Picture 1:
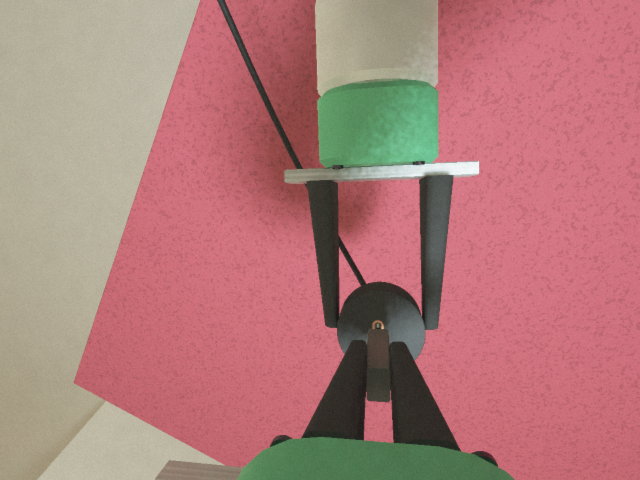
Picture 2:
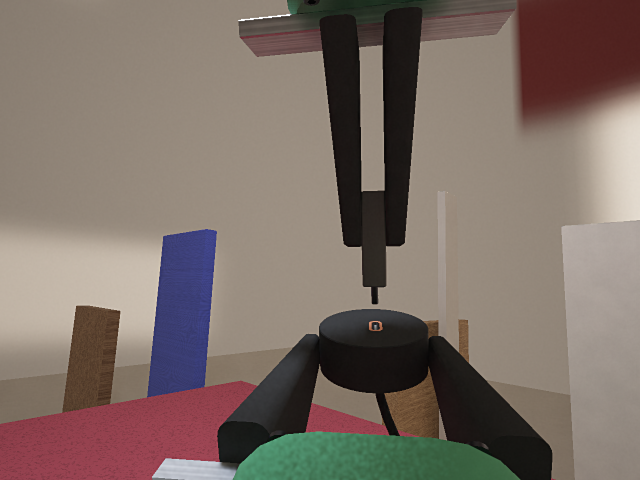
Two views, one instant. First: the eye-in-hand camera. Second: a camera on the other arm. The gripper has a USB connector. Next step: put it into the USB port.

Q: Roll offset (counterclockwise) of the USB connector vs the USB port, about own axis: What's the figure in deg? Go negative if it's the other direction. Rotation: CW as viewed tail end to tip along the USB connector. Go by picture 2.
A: -0.8
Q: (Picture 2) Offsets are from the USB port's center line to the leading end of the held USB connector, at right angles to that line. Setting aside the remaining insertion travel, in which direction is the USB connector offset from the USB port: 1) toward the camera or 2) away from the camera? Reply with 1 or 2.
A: 1
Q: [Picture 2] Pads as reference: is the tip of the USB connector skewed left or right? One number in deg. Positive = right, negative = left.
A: 0.0
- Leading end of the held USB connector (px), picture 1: (378, 336)
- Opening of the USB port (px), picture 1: (378, 331)
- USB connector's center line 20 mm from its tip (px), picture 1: (378, 356)
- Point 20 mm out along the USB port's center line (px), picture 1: (378, 349)
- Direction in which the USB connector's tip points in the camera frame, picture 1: [0.15, -0.14, 0.98]
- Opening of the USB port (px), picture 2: (375, 325)
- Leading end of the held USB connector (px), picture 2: (374, 301)
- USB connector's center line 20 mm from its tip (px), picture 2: (373, 248)
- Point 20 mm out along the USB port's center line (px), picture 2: (374, 274)
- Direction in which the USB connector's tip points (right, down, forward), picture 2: [0.03, 0.99, 0.12]
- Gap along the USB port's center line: 10 mm
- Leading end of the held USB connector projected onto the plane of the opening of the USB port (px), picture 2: (375, 327)
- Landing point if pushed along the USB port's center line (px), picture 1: (378, 327)
